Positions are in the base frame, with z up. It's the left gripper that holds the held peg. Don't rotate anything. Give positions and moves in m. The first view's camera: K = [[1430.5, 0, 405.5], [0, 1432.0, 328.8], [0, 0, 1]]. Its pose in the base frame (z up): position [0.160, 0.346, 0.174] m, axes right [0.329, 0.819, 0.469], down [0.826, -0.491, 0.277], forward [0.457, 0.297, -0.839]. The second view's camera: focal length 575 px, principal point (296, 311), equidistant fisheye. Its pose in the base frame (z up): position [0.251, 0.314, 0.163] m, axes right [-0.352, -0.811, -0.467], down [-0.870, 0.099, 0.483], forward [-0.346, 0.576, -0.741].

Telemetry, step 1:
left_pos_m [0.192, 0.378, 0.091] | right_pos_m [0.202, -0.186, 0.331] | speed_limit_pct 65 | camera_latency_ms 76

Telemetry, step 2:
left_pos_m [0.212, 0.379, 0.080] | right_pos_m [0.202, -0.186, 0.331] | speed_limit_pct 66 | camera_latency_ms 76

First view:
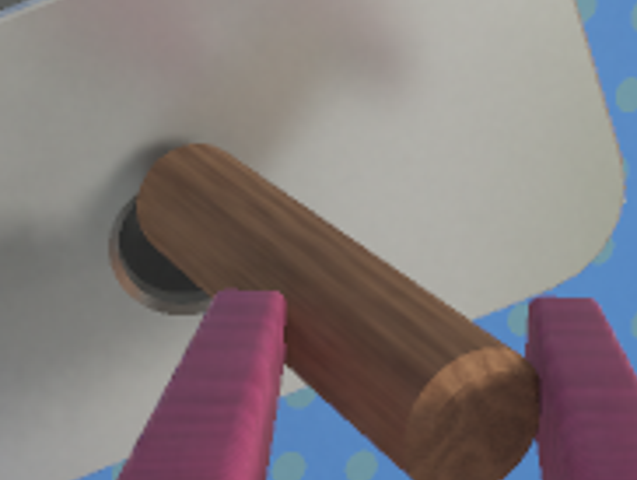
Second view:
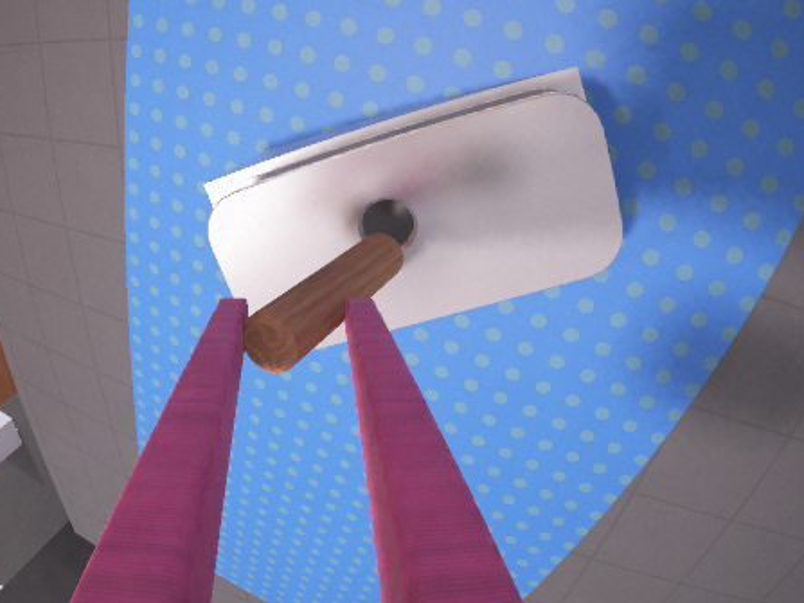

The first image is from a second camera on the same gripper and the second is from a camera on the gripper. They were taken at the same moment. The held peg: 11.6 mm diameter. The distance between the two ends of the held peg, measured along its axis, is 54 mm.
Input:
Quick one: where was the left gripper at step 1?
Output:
[0.192, 0.378, 0.091]

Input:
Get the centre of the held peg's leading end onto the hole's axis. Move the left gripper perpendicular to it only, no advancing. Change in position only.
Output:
[0.006, -0.003, -0.001]
